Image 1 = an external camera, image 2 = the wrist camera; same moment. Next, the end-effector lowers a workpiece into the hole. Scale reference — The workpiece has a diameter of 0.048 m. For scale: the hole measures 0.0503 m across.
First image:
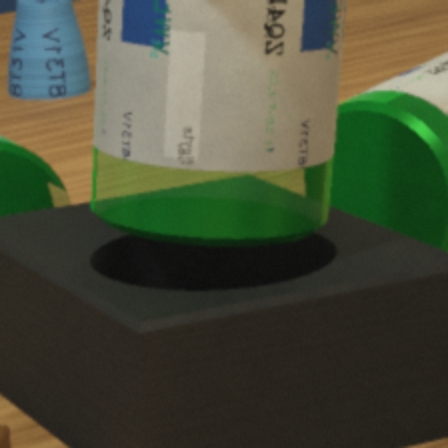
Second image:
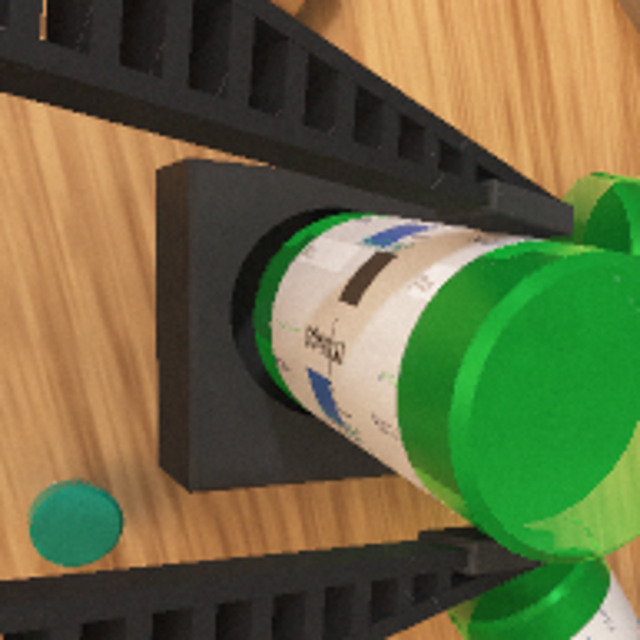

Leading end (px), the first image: (208, 220)
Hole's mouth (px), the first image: (212, 254)
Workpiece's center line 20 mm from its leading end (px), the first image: (214, 121)
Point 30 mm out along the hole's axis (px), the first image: (208, 107)
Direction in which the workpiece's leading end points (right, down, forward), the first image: [-0.03, 0.94, 0.35]
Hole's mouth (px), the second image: (340, 315)
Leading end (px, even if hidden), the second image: (357, 316)
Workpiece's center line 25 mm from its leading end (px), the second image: (400, 334)
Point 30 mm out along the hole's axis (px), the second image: (391, 321)
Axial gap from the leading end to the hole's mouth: 6.8 mm
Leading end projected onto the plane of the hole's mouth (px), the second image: (346, 315)
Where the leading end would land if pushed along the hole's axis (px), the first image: (209, 252)

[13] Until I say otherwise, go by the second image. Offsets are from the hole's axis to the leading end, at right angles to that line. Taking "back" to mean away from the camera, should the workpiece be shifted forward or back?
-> forward
